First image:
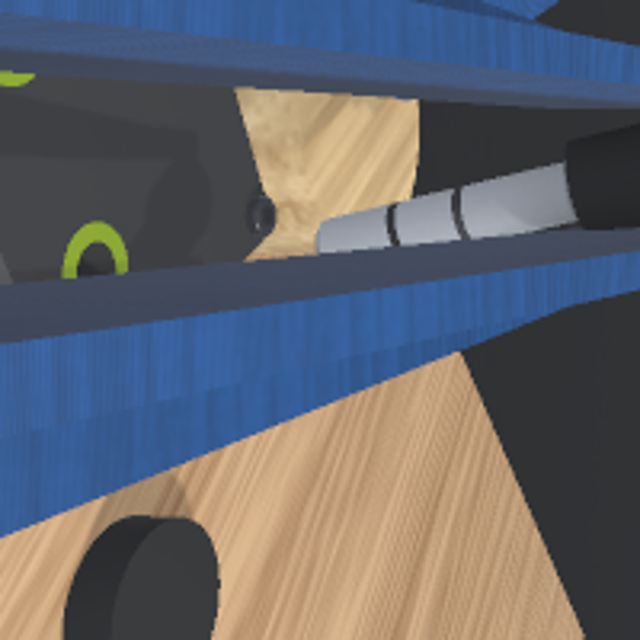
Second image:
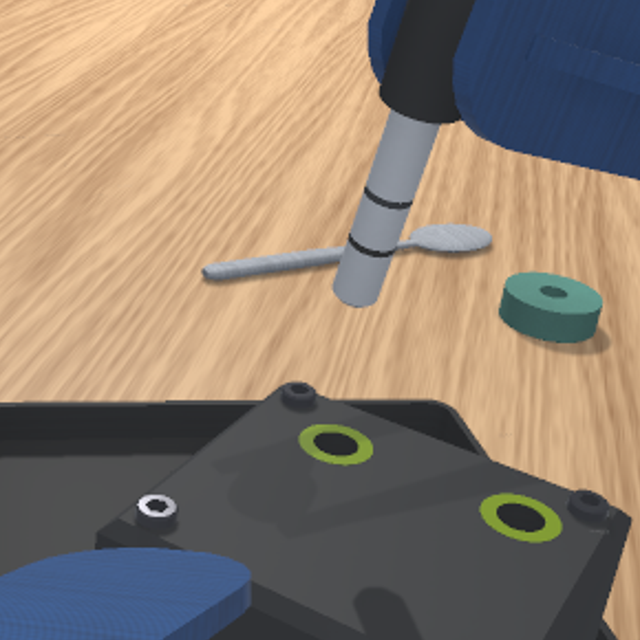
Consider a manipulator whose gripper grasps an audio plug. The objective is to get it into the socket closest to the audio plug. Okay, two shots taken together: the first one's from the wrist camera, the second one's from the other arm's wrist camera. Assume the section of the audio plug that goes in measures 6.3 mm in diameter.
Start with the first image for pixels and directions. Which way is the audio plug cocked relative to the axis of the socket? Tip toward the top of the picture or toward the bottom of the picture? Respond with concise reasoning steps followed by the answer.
Tip at (325, 249)
30 mm back along its center line: (582, 188)
If it were straight, that would be at (589, 248)
The difference has a component of 59.2 px toward the top of the picture
At about 9.5 px/mm, that's 59.2 / 9.5 = 6.2 mm
Its tail end leans asin(6.2 / 30) = 12° that way, so its tip points toward the bottom of the picture
Final answer: Down

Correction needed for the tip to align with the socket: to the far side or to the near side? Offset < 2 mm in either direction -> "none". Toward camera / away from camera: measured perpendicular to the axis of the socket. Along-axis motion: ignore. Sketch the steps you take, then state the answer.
The first image: tip at (325, 249), socket at (96, 271)
The second image: tip at (352, 297), socket at (335, 444)
Let g be the gap along the axis, d the offset away from the first image's camera, and s the offset downward in the first image
s ≈ -2.4 mm
In the first image it looks 22.6 mm out along the axis: 0.8 g + 0.6 d + 0.01 s = 22.6
In the second image it looks 19.8 mm out along the axis: 0.85 g - 0.32 d + 0.41 s = 19.8
Solving: g = 25.7 mm, d = 3.4 mm
Final answer: Near side

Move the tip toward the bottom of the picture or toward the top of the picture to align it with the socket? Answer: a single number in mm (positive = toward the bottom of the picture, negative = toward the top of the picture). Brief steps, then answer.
Tip at (325, 249), socket at (96, 271)
Gap along the axis ≈ 25.6 mm
Pushed straight in, it lands at (116, 249)
Its miss has a component of 21.6 px toward the top of the picture
Scale that way ≈ 8.91 px/mm
Offset = 21.6 / 8.91 = 2.4 mm
Final answer: 2.4
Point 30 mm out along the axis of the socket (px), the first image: (347, 271)
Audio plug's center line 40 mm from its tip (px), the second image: (447, 26)
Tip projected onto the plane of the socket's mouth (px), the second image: (325, 456)
